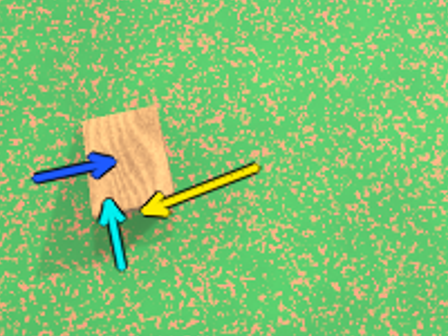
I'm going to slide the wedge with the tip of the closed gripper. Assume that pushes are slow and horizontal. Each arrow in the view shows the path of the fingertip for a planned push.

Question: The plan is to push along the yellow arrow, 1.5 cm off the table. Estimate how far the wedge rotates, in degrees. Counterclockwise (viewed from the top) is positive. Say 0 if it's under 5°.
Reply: -37
